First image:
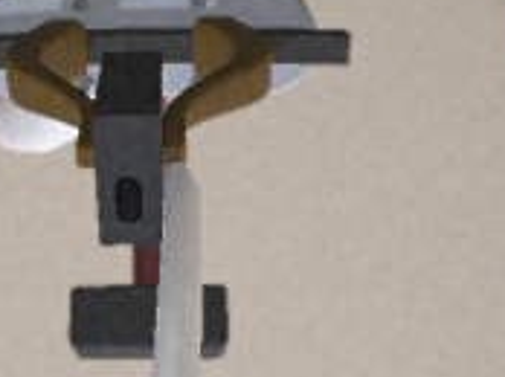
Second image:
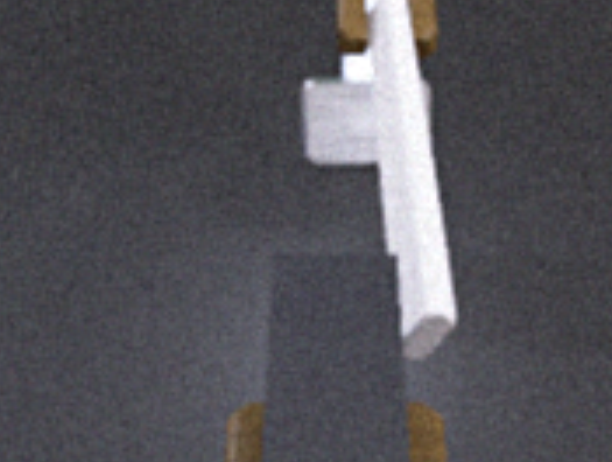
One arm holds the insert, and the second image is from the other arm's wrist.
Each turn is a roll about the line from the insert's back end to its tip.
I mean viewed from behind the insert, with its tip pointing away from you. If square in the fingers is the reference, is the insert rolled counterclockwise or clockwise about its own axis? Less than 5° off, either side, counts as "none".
Counterclockwise
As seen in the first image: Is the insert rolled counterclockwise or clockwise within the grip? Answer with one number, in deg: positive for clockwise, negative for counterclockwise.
-27
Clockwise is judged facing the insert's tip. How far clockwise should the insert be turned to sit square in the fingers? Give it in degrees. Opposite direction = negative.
-27
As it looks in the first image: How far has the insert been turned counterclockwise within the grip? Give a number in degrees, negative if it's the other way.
27
